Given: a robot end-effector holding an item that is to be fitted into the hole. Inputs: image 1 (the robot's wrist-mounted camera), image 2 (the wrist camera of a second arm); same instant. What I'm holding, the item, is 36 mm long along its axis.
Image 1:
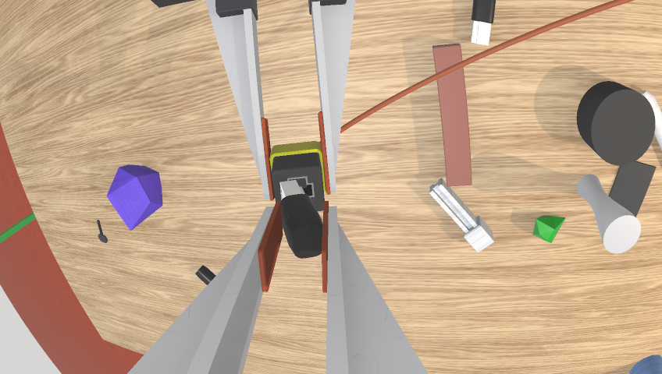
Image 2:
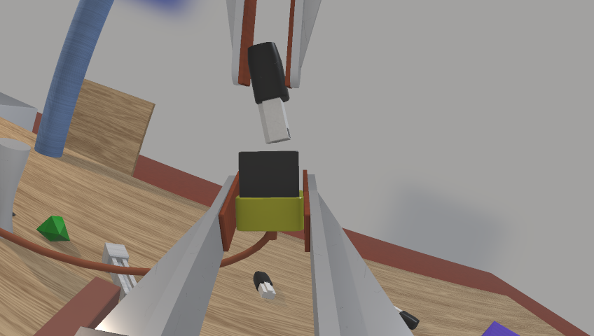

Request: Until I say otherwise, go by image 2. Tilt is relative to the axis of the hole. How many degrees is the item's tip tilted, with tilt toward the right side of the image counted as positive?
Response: 11°
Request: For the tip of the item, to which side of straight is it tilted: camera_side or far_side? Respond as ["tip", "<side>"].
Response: ["tip", "camera_side"]
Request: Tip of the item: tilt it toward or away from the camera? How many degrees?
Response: Away, 2°
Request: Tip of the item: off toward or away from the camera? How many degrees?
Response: Toward, 2°
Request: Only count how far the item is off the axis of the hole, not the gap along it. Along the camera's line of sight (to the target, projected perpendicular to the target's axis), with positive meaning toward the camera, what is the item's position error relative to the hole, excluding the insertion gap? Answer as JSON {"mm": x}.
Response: {"mm": 1.8}
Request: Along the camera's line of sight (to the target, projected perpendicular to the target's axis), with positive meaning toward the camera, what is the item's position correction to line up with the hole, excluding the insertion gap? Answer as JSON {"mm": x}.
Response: {"mm": -1.8}
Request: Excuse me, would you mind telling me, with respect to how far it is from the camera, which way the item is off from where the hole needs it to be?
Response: Too near the camera
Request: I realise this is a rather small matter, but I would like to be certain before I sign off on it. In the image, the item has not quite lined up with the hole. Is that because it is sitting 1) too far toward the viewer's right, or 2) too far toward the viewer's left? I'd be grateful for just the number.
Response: 1
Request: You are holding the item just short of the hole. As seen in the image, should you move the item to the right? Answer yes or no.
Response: No
